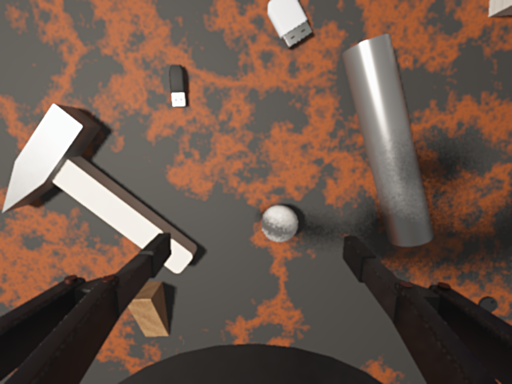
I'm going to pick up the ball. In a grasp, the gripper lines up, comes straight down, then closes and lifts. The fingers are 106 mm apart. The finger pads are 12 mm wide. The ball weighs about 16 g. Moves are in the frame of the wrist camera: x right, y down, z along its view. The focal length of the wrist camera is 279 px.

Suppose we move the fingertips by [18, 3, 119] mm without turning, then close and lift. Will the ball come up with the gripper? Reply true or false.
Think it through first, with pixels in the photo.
Open fingertips: [223, 226] and [324, 227]
Their height above the table: 11 mm
Way in: clear.
The fingers overlap it by 26 mm from their tips.
Width at the pads: 36 mm
Once gripped, the pads press on it head-on.
Weight: about 16 g
Center of mass: [279, 223], 6 mm horizontally from the middle of where it's gripped
The pads can hold that.
Answer: true
